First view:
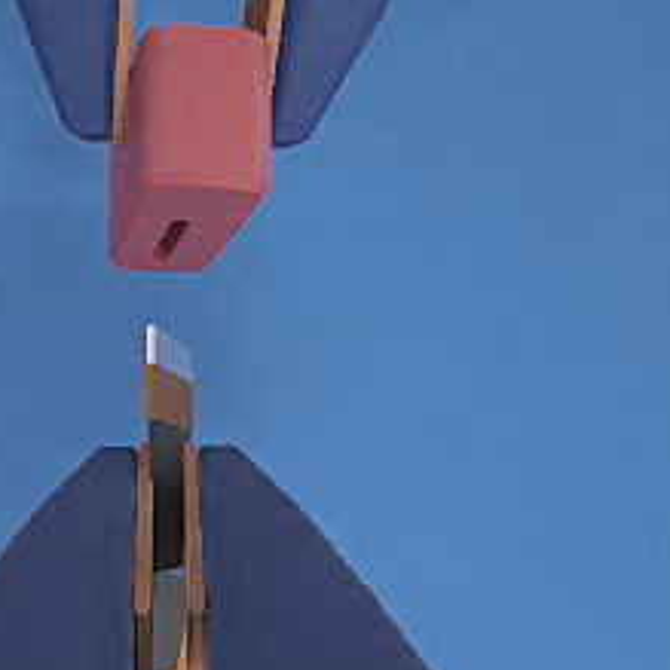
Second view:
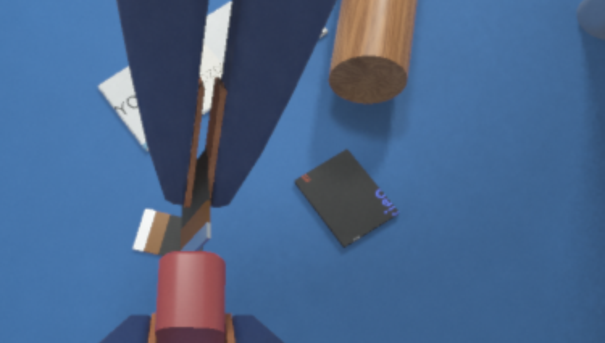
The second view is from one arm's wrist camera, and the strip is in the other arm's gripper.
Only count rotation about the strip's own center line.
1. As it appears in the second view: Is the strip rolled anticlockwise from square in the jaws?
no
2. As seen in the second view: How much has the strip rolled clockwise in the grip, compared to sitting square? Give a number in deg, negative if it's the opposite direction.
15.0
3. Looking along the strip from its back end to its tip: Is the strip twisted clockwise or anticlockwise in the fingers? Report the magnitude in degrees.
anticlockwise, 15.0°
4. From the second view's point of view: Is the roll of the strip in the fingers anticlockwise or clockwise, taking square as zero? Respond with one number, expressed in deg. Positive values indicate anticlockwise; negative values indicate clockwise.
-15.0
